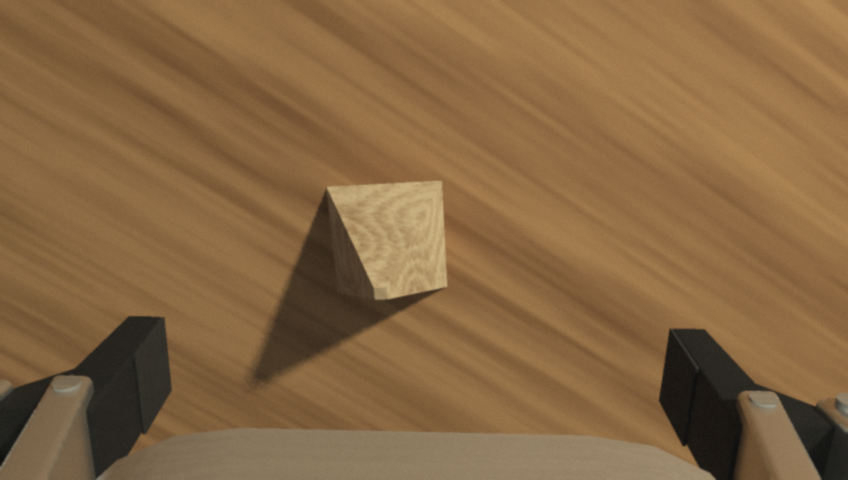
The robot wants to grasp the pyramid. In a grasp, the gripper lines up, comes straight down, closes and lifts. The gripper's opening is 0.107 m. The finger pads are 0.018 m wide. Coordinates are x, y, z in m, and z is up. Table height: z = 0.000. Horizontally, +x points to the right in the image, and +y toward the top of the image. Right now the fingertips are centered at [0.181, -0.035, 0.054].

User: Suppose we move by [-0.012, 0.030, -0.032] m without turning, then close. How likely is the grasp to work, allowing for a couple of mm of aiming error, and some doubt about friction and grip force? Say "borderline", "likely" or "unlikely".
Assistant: unlikely
